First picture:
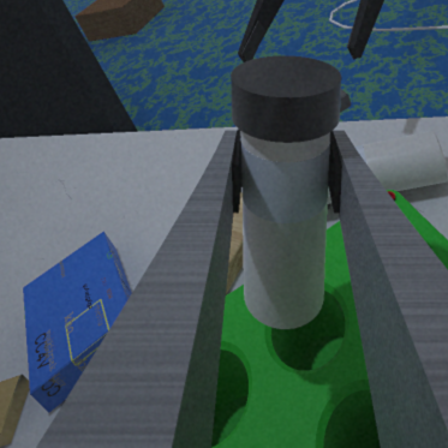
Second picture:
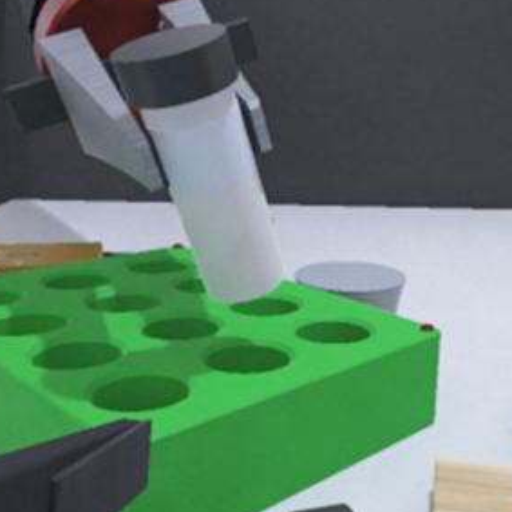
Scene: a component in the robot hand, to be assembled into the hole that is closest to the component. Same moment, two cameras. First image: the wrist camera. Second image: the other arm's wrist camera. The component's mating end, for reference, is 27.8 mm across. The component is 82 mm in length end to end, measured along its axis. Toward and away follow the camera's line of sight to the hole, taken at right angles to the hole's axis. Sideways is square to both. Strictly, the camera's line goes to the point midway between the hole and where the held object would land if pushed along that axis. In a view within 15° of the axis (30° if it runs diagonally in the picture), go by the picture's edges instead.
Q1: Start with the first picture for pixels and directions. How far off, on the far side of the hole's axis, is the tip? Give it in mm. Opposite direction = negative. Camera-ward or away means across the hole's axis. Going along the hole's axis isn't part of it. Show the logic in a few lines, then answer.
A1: The first picture: tip at (283, 294), hole at (306, 322)
The second picture: tip at (246, 281), hole at (247, 355)
Let g be the gap along the axis, d the offset away from the first picture's camera, and s the offset to the right in the first picture
s ≈ -2.6 mm
In the first picture it looks 10.8 mm out along the axis: 0.55 g + 0.84 d + 0.01 s = 10.8
In the second picture it looks 25.2 mm out along the axis: 0.93 g - 0.3 d - 0.22 s = 25.2
Solving: g = 25.3 mm, d = -3.7 mm
Final answer: -3.7

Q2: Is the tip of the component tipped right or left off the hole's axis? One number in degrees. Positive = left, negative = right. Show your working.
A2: Tip at (283, 294)
50 mm back along its center line: (285, 167)
If it were straight, that would be at (234, 193)
The difference has a component of 57.8 px right
At about 3.26 px/mm, that's 57.8 / 3.26 = 17.7 mm
Its back end leans asin(17.7 / 50) = 21° that way, so its tip points left
Final answer: +21

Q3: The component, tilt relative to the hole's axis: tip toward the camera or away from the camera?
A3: Toward
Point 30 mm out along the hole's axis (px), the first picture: (282, 273)
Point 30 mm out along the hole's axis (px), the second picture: (247, 271)
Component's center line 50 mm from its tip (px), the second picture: (202, 146)
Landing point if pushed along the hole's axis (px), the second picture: (247, 350)
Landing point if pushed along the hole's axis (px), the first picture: (304, 335)
